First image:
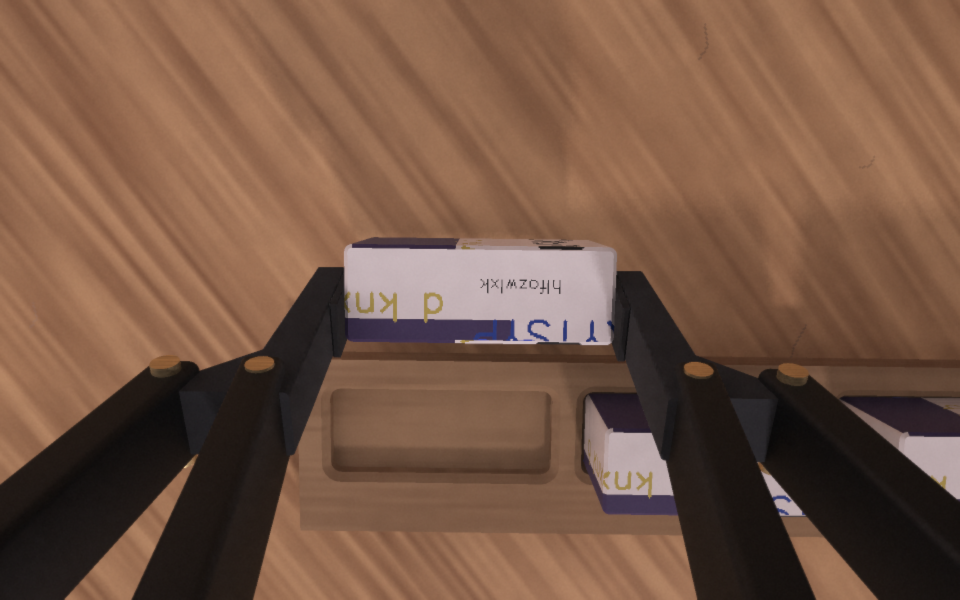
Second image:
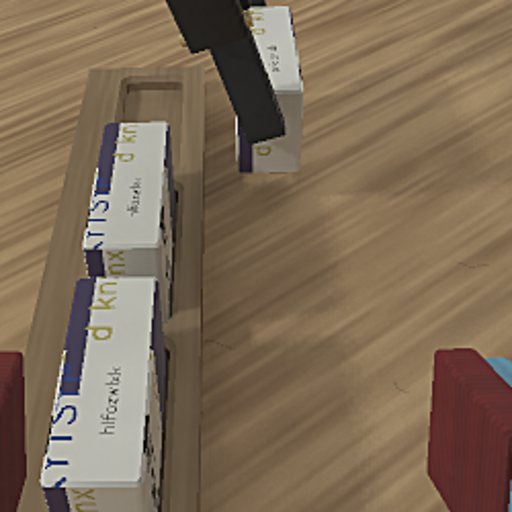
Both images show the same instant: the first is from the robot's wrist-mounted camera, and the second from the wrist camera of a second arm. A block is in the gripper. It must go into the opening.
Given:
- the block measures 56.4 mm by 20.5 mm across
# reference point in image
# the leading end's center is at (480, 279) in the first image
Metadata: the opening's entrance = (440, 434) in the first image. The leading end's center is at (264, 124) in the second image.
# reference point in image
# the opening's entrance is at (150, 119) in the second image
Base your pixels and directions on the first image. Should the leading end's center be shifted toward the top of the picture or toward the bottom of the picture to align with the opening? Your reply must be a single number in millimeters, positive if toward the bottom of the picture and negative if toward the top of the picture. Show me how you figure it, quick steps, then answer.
Leading end at (480, 279), opening at (440, 434)
Gap along the axis ≈ 3.5 mm
Pushed straight in, it lands at (480, 278)
Its miss has a component of 156.1 px toward the top of the picture
Scale that way ≈ 3.78 px/mm
Offset = 156.1 / 3.78 = 41.3 mm
Answer: 41.3
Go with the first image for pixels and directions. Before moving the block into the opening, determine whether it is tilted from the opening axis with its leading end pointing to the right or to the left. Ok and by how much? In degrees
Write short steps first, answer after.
Leading end at (480, 279)
30 mm back along its center line: (480, 294)
If it were straight, that would be at (479, 294)
The difference has a component of 0.1 px to the right
At about 4.77 px/mm, that's 0.1 / 4.77 = 0.0 mm
Its tail end leans asin(0.0 / 30) = 0° that way
Answer: 0°
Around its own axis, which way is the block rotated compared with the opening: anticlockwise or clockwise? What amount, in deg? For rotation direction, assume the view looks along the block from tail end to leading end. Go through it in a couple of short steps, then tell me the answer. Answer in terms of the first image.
Across its leading end, its midline runs from (370, 277) to (589, 280)
Matched to the opening, that would run from (370, 277) to (589, 280)
So it's rolled about 0°
Answer: 0°
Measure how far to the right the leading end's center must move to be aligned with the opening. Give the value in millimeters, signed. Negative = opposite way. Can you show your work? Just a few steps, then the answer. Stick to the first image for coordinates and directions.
Leading end at (480, 279), opening at (440, 434)
Gap along the axis ≈ 3.5 mm
Pushed straight in, it lands at (480, 278)
Its miss has a component of 40.1 px to the right
Scale that way ≈ 3.86 px/mm
Offset = 40.1 / 3.86 = 10.4 mm
Answer: -10.4
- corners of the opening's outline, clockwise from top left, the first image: (328, 390), (553, 393), (551, 477), (329, 474)
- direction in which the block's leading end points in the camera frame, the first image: [0.00, -0.13, 0.99]
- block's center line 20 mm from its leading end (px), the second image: (265, 76)
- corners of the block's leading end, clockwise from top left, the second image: (236, 84), (286, 82), (297, 172), (239, 173)
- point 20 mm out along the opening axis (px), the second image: (146, 73)
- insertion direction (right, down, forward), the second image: [0.05, 0.79, 0.61]
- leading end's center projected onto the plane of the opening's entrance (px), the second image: (264, 132)
